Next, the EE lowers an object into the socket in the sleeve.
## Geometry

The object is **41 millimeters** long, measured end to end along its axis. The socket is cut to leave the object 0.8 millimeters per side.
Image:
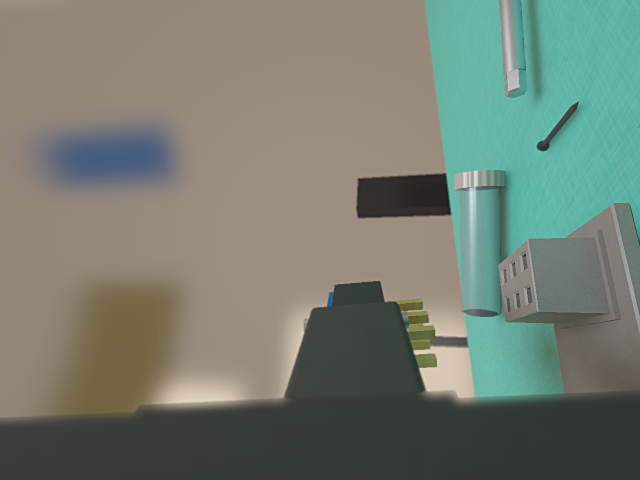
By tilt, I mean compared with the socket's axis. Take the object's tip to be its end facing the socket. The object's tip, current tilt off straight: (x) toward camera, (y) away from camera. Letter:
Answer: y
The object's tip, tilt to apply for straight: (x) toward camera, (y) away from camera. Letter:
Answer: x
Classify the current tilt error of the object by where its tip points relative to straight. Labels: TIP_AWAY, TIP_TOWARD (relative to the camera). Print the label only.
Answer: TIP_AWAY
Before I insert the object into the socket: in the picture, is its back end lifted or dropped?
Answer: Dropped
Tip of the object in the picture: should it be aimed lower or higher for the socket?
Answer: lower
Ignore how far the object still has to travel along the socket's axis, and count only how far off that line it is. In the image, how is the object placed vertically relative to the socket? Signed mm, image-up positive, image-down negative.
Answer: -18.4 mm
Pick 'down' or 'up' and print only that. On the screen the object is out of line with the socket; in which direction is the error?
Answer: down
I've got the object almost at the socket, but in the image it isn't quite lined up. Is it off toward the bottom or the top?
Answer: bottom
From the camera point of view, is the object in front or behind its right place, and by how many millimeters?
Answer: Behind, 6.4 mm
